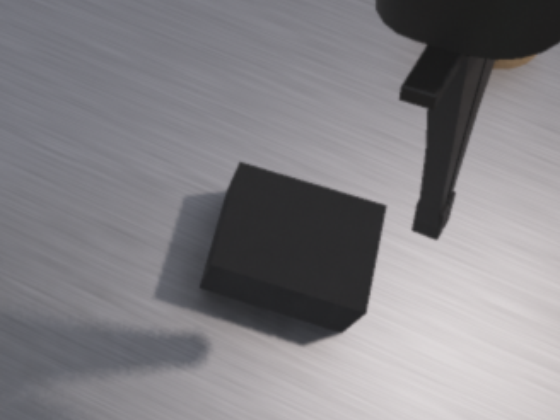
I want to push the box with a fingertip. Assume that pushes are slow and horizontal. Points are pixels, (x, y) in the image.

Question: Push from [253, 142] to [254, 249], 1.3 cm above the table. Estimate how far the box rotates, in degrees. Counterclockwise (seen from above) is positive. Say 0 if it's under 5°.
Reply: 33

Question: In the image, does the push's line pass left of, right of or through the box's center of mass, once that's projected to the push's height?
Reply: Left of it

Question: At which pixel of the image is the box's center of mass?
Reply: [291, 247]

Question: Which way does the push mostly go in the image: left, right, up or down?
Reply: down
